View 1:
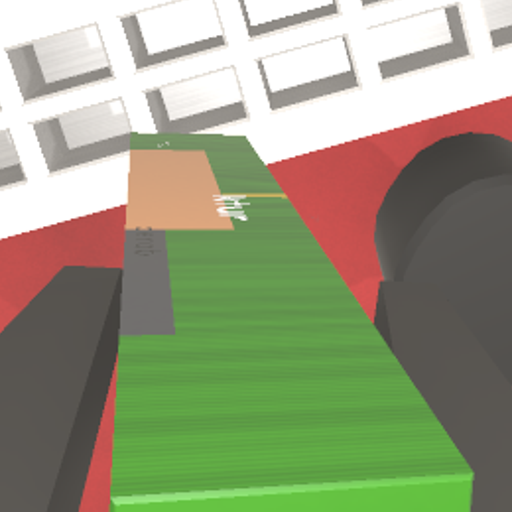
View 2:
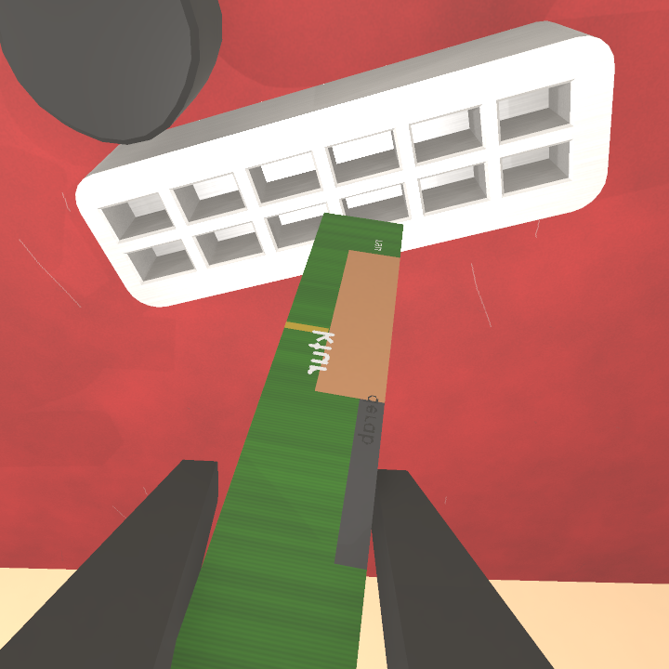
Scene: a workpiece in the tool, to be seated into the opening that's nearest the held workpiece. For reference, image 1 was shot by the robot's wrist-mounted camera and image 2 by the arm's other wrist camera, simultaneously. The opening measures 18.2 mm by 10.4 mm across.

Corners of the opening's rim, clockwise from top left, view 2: (327, 148), (393, 131), (400, 168), (337, 184)
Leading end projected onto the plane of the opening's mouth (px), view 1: (210, 96)
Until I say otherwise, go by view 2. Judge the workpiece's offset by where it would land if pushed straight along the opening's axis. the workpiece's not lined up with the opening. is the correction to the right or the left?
to the right
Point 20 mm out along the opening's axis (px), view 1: (184, 133)
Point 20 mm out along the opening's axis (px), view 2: (368, 186)
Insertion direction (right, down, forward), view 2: [-0.01, -0.61, 0.79]
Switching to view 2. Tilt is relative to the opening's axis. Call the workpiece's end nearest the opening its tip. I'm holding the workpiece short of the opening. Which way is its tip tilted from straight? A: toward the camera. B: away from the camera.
A
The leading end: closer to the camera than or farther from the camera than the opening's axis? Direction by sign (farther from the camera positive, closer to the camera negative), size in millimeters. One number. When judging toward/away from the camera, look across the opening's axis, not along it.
1.4
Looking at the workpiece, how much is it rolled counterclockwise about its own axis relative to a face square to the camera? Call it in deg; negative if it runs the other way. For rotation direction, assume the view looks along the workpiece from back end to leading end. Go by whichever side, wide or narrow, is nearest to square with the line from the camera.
4
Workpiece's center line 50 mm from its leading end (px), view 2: (319, 424)
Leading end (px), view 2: (361, 236)
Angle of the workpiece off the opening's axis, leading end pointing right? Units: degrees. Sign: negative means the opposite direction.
10
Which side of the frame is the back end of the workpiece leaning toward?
Left
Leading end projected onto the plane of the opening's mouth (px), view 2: (353, 165)
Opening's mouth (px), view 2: (364, 158)
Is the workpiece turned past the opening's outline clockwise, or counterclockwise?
clockwise
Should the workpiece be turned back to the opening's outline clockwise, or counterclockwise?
counterclockwise
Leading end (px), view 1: (187, 162)
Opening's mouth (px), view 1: (195, 106)
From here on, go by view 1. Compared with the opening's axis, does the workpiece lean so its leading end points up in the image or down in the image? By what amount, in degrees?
Down, 5 degrees
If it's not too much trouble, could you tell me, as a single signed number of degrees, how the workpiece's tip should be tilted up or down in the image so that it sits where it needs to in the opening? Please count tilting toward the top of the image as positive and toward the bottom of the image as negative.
+5°
